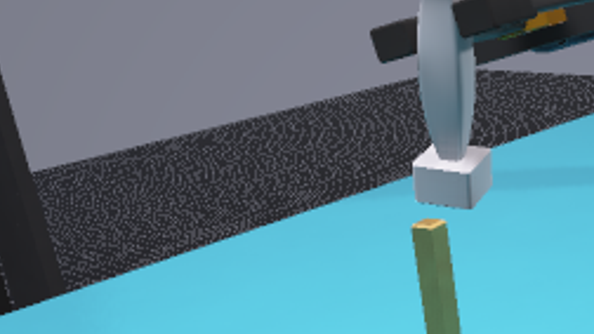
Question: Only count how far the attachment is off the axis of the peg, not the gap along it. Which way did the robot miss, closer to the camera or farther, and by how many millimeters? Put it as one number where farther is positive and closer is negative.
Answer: -7.9 mm

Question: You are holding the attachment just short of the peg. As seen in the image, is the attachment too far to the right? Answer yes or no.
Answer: Yes

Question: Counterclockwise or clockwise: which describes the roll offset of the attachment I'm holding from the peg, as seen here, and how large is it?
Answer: Counterclockwise, 13°.

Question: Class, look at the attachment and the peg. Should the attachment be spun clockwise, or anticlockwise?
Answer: clockwise

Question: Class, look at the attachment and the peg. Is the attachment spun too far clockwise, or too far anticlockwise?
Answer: anticlockwise

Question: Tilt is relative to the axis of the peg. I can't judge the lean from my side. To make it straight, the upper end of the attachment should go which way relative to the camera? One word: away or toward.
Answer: away

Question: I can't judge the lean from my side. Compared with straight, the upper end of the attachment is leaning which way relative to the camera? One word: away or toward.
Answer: toward

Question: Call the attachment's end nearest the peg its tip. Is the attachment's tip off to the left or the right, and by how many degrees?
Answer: The left, 3°
